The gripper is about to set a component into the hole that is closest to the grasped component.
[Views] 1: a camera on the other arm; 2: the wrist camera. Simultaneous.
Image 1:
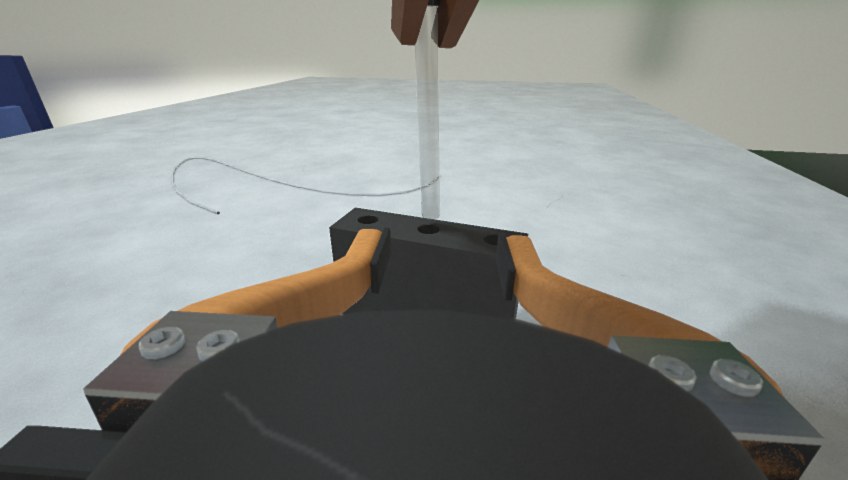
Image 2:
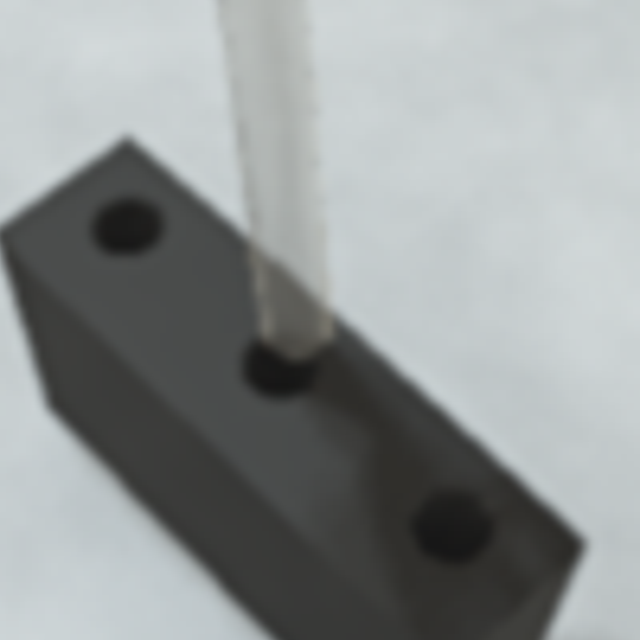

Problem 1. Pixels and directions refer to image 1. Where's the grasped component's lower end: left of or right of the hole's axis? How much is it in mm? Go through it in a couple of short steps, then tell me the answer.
Leading end at (431, 216), hole at (428, 228)
Gap along the axis ≈ 5.2 mm
Pushed straight in, it lands at (430, 226)
Its miss has a component of 2.3 px right
Scale that way ≈ 2.19 px/mm
Offset = 2.3 / 2.19 = 1.1 mm
Final answer: right, 1.1 mm
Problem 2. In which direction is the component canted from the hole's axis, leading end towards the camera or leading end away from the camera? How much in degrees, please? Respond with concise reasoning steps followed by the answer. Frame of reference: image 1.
If it were straight, the component would be seen about 66° from end-on
It's seen about 64° from end-on
Its top leans 66 - 64 = 2° towards the camera, so its leading end points away from the camera
Final answer: away, 2 degrees
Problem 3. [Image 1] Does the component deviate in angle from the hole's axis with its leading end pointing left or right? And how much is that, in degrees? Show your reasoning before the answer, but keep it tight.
Leading end at (431, 216)
50 mm back along its center line: (427, 100)
If it were straight, that would be at (432, 99)
The difference has a component of 4.9 px left
At about 2.56 px/mm, that's 4.9 / 2.56 = 1.9 mm
Its top leans asin(1.9 / 50) = 2° that way, so its leading end points right
Final answer: right, 2 degrees
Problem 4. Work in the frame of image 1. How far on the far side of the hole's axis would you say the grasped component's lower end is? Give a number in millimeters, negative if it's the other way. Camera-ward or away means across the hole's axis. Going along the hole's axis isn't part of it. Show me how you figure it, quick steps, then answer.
Image 1: leading end at (431, 216), hole at (428, 228)
Image 2: leading end at (297, 331), hole at (281, 365)
Let g be the gap along the axis, d the offset away from image 1's camera, and s the offset to the right in image 1
s ≈ 1.0 mm
In image 1 it looks 5.8 mm out along the axis: 0.9 g + 0.44 d = 5.8
In image 2 it looks 2.1 mm across the axis (right is positive): 0.5 d + 0.86 s = 2.1
Solving: g = 5.2 mm, d = 2.5 mm
Final answer: 2.5
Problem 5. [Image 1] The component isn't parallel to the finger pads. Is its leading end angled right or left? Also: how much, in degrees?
right, 7 degrees
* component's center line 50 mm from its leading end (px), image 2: (268, 51)
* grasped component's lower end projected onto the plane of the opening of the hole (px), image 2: (297, 353)
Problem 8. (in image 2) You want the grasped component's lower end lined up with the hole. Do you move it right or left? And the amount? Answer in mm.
left, 2.1 mm
